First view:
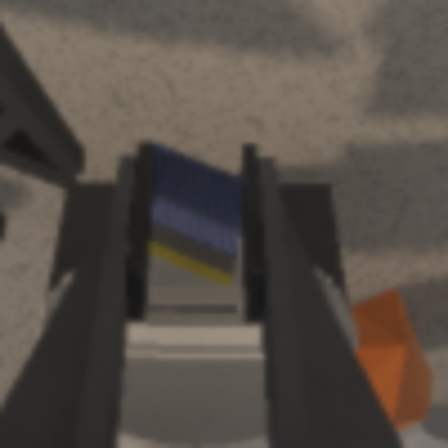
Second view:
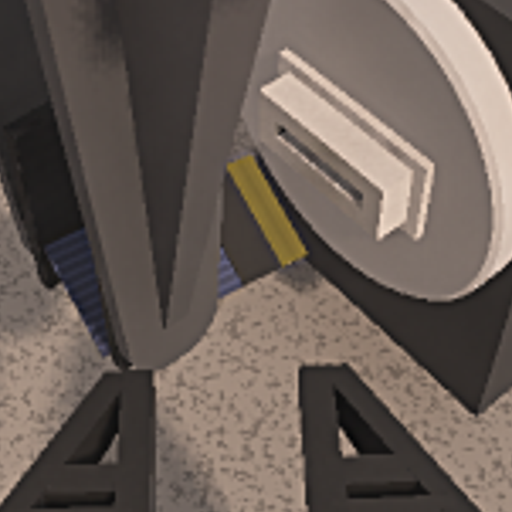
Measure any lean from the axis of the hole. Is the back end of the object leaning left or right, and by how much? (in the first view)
Right, 2°

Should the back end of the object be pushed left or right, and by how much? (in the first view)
Left, 2°

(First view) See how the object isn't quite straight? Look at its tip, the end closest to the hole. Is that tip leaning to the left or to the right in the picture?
Left

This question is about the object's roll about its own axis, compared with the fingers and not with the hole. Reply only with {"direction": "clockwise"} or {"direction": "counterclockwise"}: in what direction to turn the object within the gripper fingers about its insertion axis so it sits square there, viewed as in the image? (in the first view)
{"direction": "counterclockwise"}

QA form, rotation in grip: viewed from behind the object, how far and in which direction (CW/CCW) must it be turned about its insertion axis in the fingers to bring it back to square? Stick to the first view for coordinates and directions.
28° CCW

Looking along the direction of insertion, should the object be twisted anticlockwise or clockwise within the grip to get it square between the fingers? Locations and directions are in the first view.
anticlockwise

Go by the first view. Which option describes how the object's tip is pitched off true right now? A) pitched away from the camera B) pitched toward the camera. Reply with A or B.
A

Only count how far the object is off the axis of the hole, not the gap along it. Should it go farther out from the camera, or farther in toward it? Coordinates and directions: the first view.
Farther in toward the camera, 3.3 mm.

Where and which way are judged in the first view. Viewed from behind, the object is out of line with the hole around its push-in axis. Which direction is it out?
Clockwise

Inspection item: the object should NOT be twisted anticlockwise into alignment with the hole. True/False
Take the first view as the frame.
False
